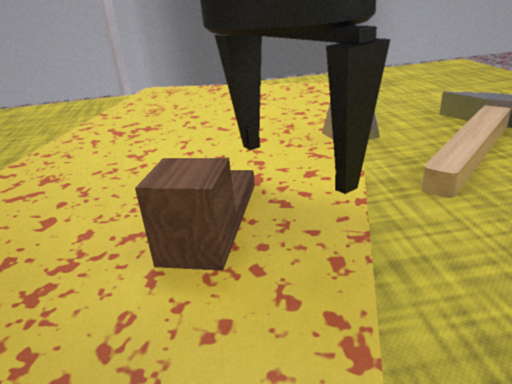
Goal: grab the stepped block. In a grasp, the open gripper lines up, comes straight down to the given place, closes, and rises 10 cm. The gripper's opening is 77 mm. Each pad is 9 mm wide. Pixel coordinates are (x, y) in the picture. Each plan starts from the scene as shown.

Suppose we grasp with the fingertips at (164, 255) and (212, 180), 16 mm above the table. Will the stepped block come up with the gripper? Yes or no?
Yes

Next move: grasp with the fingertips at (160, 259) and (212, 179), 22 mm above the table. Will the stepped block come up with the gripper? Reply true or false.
true

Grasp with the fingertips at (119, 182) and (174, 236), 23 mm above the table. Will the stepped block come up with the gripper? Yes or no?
No
